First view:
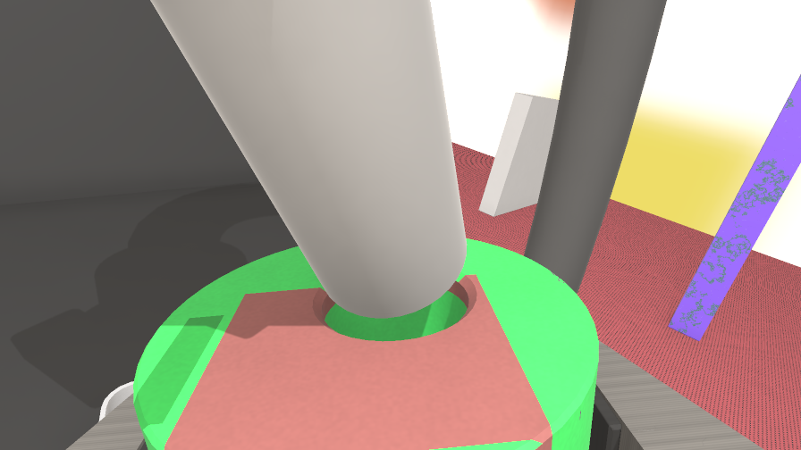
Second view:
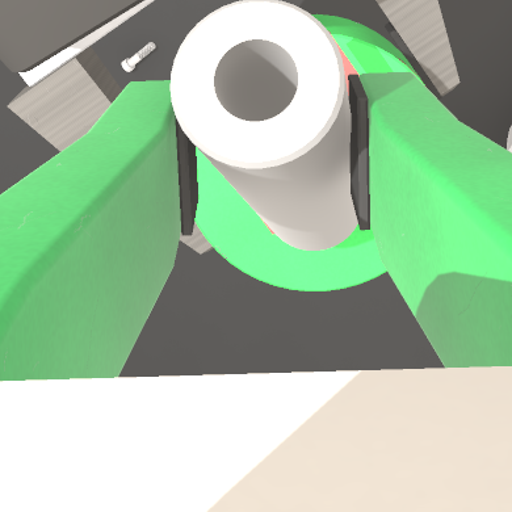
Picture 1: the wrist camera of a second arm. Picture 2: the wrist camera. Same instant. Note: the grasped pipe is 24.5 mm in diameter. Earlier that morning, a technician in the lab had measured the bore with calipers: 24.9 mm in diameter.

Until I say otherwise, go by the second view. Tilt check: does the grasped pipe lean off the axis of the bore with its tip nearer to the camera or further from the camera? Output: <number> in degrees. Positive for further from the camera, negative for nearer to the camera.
29
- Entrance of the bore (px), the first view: [394, 293]
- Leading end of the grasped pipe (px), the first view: [391, 251]
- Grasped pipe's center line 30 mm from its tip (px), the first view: [334, 92]
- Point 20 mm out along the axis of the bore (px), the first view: [385, 178]
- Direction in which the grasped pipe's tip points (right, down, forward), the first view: [0.20, 0.64, 0.74]
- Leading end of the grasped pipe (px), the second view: [312, 199]
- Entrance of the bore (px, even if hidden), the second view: [311, 189]
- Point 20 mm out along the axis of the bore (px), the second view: [315, 218]
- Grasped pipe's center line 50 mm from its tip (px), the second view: [294, 161]
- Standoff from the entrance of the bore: 7.8 mm
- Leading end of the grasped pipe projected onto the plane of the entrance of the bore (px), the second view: [311, 188]
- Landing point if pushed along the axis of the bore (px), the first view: [394, 293]
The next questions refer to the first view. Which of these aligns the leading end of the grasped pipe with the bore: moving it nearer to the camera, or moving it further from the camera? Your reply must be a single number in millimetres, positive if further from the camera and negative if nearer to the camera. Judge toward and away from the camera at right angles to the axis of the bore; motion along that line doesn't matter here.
0.0
